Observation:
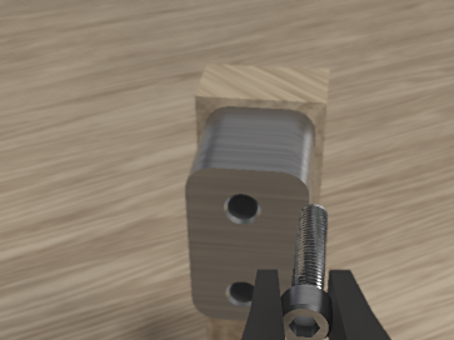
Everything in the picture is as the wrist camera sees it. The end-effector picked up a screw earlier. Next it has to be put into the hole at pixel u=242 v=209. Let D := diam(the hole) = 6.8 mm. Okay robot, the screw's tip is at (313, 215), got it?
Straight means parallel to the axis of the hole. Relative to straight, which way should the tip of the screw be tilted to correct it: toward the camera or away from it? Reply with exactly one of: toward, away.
toward
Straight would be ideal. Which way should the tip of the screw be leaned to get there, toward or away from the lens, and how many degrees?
Toward the lens, 2°
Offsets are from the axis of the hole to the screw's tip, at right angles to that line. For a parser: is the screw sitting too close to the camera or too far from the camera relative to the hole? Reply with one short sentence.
It is too close to the camera.
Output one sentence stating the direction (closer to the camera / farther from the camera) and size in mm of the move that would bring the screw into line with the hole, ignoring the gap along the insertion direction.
Move it 9 mm farther from the camera.
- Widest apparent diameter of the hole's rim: 30 px
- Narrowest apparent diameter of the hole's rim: 24 px
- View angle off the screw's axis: 34°
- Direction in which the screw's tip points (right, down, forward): [0.13, -0.58, 0.80]
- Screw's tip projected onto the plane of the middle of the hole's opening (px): (316, 187)
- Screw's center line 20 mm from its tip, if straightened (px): (308, 279)
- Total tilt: 3°
